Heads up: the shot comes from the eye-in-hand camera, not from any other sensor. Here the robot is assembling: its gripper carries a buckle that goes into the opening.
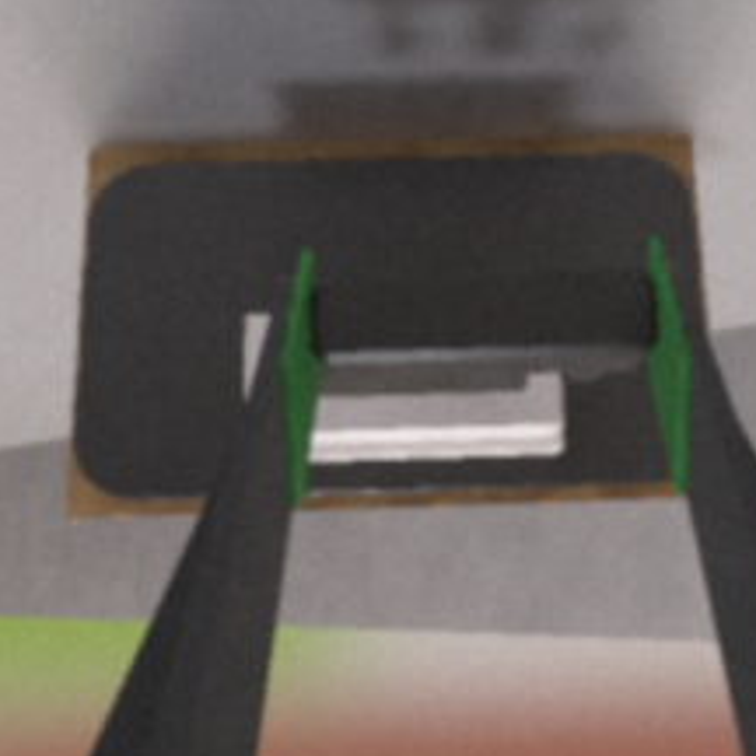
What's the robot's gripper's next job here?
Move the buckle 11 mm left. Then guide it straight in.
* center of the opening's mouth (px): [403, 369]
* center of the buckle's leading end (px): [477, 360]
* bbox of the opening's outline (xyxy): [277, 339, 528, 399]
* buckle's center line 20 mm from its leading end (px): [480, 340]
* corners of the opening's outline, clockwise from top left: [278, 346], [526, 339], [528, 391], [277, 399]
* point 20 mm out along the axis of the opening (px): [400, 352]
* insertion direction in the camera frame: [-0.03, 0.35, 0.94]
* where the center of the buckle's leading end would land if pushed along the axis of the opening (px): [475, 369]
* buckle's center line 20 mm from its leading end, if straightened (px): [482, 341]
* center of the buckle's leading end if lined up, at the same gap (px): [401, 360]
